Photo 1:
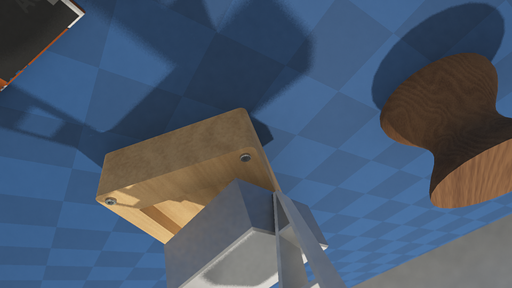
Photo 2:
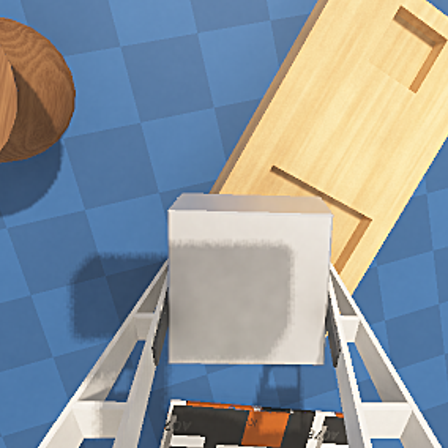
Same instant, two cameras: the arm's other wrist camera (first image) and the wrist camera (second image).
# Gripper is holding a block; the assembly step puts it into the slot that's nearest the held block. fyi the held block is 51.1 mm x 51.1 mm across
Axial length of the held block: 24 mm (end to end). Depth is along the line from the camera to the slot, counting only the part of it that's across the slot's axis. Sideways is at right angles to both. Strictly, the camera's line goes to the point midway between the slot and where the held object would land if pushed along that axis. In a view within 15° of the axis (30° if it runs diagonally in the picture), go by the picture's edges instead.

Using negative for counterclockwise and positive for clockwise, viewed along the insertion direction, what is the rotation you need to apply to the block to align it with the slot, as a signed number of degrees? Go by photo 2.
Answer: +28°
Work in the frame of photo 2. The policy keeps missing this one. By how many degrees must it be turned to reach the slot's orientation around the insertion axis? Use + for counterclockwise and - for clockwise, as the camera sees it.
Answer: -28°
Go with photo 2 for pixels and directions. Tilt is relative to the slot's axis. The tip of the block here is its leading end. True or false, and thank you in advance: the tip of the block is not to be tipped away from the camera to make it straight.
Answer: True
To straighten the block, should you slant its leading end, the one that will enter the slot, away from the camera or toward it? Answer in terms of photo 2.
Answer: toward
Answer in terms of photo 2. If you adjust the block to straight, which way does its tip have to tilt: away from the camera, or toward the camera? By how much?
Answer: Toward the camera, 5 degrees
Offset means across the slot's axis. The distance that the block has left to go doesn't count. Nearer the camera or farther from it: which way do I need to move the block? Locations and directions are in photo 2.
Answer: Farther from it.
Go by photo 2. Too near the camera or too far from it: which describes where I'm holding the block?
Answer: Too near the camera.
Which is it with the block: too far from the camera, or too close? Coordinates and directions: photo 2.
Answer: Too close to the camera, 9.5 mm.
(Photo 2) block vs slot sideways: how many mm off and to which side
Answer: 18.7 mm, left
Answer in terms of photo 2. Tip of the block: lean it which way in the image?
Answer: Left
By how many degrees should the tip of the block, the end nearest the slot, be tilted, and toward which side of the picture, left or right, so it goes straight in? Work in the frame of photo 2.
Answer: 6° to the left
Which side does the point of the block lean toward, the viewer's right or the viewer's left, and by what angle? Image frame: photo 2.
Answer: The viewer's right, 6°
